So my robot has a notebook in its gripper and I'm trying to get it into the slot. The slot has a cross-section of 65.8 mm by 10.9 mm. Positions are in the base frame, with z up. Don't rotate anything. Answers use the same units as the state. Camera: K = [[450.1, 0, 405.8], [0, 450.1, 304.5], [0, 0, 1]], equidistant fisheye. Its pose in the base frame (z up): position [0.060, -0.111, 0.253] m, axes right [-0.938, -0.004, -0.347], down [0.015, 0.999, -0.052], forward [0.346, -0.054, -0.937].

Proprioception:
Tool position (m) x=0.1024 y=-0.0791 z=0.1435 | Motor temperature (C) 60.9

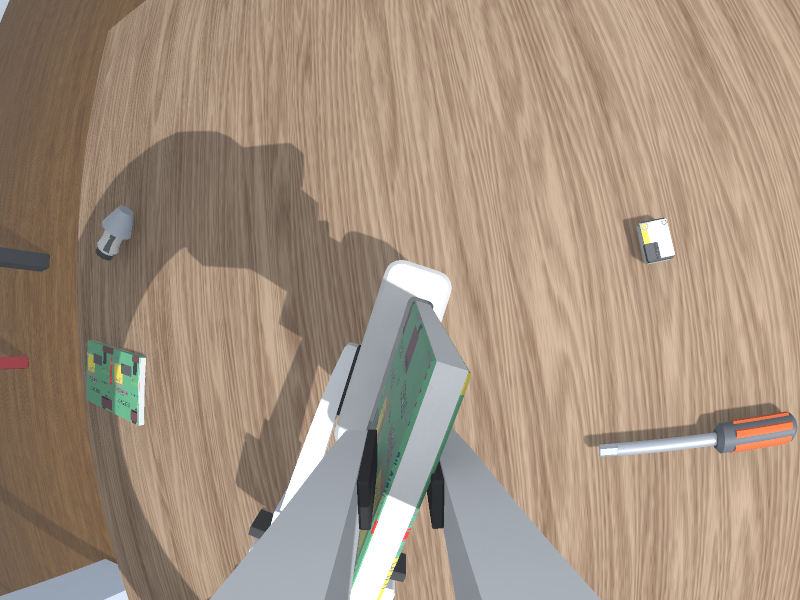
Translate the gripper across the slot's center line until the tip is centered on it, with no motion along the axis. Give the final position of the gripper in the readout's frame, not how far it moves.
x=0.1025 y=-0.0790 z=0.1435
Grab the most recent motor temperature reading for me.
60.9 C
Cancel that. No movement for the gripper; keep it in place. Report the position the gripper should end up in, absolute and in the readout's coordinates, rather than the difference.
x=0.1024 y=-0.0791 z=0.1435
